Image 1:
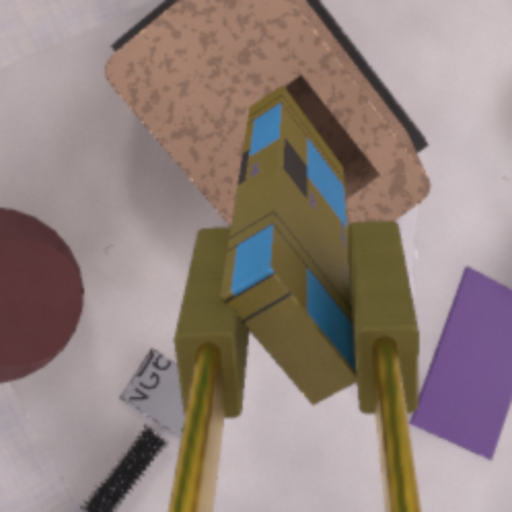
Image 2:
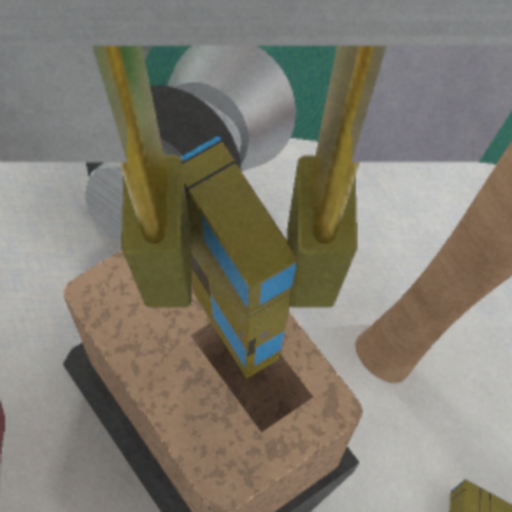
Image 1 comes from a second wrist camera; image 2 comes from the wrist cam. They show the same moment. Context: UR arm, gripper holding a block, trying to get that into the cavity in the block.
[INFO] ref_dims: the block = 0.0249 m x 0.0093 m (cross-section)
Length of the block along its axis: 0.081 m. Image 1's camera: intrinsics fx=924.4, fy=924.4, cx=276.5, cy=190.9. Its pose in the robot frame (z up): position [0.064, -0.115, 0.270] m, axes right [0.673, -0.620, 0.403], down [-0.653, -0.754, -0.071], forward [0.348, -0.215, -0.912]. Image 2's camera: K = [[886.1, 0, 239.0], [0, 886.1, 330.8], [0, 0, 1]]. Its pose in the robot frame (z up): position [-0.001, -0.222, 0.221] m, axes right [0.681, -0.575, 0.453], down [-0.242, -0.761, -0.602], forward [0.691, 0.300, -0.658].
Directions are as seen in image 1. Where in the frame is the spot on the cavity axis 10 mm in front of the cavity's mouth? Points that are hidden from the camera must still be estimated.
(315, 155)

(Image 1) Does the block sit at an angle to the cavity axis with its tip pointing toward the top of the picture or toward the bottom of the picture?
Up

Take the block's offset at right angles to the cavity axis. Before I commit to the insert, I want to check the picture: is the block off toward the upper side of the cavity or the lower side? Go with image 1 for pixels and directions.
It's off toward the upper side in the picture.

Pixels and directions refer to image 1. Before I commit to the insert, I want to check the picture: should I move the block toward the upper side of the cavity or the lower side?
Move it toward the lower side in the picture.

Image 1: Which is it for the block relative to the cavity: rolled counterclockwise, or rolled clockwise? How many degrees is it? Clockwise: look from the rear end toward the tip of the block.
4 degrees clockwise

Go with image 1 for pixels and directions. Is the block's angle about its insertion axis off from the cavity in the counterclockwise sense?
No.

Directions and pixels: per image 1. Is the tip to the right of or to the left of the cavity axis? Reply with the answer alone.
Left

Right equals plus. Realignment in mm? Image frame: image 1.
4.4 mm

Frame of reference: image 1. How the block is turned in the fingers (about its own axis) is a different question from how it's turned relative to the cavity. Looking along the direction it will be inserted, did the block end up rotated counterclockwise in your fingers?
Yes

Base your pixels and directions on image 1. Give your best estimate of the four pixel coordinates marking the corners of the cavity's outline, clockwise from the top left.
(248, 115), (301, 74), (380, 175), (327, 213)

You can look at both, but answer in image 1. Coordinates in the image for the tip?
(297, 137)

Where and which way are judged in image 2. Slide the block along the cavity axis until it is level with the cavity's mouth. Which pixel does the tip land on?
(235, 345)

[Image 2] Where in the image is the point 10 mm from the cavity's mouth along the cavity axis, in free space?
(252, 352)

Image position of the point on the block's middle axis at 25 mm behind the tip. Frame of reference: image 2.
(235, 300)

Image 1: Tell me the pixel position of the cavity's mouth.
(314, 145)

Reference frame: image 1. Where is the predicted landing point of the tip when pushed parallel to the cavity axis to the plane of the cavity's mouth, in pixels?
(297, 124)

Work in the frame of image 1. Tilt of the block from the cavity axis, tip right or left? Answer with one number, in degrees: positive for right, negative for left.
0

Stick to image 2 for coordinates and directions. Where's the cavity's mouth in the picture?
(251, 365)

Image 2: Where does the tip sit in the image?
(236, 326)

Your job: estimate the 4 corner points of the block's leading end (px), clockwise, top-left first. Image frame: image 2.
(194, 294), (225, 276), (278, 359), (246, 378)

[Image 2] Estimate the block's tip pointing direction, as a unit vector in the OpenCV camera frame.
[0.00, 0.22, 0.97]

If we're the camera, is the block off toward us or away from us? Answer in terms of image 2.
away from us

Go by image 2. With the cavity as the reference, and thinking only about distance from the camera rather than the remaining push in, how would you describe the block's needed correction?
Closer to the camera

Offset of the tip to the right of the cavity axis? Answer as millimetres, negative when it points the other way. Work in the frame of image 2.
-4.3

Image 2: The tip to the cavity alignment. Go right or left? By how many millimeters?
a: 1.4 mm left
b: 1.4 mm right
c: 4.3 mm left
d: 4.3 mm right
d
